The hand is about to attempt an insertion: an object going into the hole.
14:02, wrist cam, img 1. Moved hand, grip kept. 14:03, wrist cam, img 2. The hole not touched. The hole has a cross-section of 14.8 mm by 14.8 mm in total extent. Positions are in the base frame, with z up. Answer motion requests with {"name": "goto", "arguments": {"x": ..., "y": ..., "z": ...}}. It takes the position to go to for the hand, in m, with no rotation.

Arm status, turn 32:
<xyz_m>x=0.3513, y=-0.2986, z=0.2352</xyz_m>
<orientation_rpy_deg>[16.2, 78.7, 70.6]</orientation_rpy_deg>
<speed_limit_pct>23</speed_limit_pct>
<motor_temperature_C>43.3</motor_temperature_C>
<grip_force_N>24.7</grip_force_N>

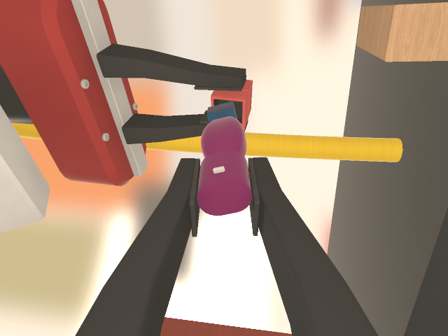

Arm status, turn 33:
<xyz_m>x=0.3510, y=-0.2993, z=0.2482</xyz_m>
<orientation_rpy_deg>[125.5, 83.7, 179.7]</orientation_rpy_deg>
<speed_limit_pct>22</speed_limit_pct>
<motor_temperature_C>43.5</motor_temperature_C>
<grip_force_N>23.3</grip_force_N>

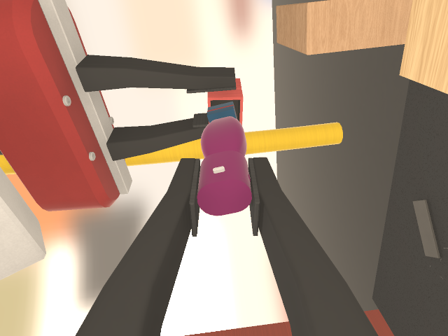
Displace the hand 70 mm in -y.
{"name": "goto", "arguments": {"x": 0.3510, "y": -0.3693, "z": 0.2482}}

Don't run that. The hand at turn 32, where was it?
x=0.3513, y=-0.2986, z=0.2352
